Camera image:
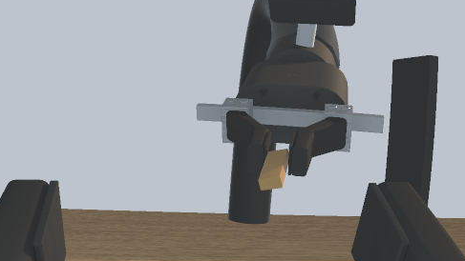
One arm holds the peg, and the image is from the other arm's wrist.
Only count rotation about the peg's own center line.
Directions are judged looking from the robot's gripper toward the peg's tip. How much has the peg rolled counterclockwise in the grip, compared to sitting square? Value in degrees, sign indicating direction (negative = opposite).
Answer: -14

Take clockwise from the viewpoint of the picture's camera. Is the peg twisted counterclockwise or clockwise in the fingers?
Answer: counterclockwise

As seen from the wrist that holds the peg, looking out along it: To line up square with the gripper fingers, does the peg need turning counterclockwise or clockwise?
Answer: counterclockwise

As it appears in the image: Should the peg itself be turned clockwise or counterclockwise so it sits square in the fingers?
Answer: clockwise
